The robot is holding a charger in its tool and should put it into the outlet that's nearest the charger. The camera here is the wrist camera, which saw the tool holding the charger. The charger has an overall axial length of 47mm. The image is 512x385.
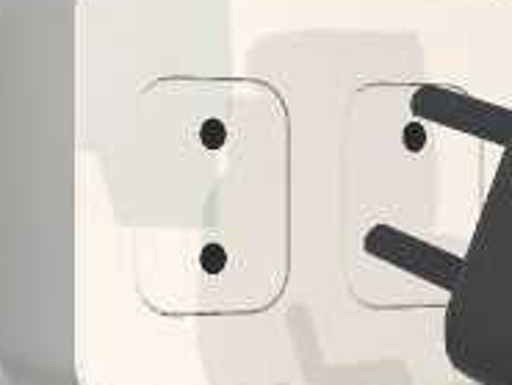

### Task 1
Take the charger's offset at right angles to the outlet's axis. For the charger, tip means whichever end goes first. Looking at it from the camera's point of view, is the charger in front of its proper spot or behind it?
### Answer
behind
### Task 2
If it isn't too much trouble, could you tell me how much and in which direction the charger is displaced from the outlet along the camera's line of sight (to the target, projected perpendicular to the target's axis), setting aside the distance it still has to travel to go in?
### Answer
1.1 mm away from the camera
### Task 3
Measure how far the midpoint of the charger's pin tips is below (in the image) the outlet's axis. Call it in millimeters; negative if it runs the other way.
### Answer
-3.8
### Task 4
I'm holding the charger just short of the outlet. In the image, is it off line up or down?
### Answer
up
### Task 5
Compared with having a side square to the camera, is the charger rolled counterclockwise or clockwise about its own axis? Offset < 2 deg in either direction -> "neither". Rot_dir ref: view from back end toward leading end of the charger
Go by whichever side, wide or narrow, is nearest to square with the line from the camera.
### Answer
counterclockwise
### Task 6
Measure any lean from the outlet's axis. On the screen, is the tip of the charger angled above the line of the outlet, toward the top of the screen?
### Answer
Yes
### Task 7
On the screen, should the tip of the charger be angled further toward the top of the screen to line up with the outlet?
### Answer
No
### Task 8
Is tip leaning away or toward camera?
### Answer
toward
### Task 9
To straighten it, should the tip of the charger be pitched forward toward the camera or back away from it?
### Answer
The tip should be pitched back away from the camera.
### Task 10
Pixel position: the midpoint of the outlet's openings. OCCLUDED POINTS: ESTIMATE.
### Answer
(213, 196)
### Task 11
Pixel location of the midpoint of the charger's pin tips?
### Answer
(396, 169)
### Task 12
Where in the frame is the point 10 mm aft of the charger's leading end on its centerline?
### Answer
(467, 197)
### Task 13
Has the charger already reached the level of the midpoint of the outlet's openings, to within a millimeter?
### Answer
no
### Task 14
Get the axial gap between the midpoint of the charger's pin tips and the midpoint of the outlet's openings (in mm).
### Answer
31.1
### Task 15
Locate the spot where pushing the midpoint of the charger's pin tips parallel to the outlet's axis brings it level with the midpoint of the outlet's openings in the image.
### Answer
(219, 171)
